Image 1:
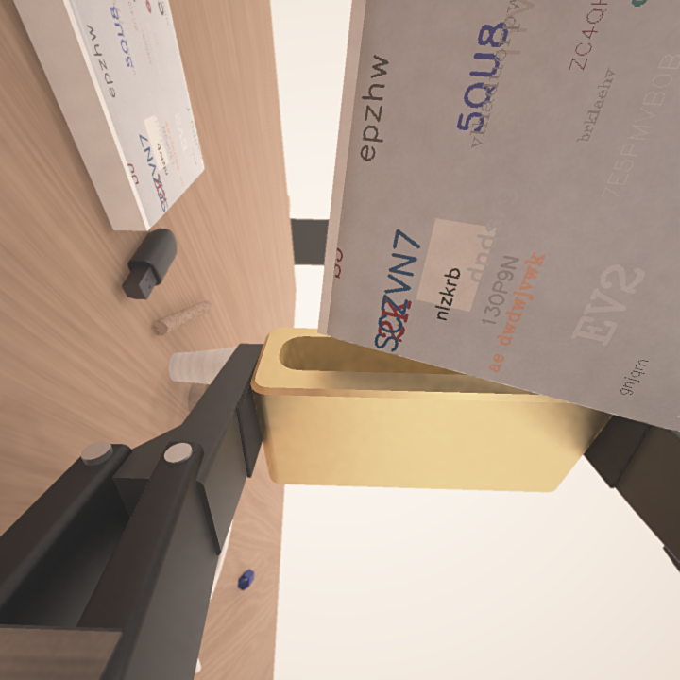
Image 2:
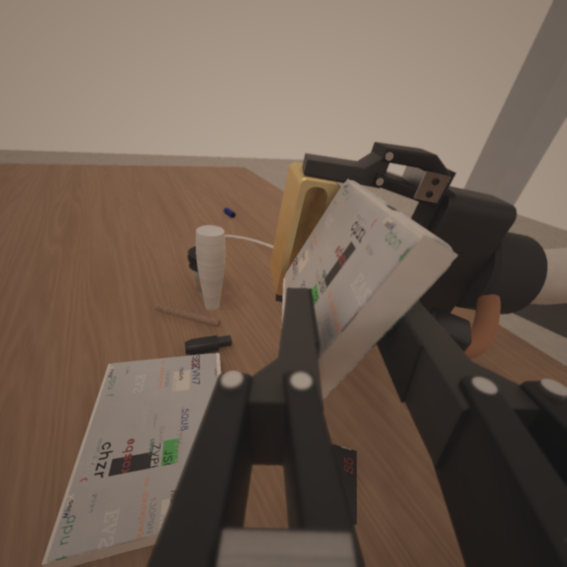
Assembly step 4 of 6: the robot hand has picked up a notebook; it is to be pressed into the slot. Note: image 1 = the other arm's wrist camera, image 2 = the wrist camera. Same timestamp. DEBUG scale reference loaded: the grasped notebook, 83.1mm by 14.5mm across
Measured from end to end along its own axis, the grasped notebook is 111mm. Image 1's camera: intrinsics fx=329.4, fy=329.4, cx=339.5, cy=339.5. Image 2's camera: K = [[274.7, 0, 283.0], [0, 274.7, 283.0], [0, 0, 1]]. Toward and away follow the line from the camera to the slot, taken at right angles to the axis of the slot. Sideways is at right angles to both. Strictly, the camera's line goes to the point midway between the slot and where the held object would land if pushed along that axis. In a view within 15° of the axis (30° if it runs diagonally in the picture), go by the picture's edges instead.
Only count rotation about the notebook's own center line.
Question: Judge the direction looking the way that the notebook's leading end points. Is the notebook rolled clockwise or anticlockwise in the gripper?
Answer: Clockwise

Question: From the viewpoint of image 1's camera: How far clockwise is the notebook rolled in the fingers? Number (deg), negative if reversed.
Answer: 29

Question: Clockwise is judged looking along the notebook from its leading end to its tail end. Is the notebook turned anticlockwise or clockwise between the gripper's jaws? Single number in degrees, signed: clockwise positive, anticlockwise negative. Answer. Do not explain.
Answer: -29

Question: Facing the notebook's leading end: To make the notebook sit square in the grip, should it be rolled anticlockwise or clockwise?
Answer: Clockwise
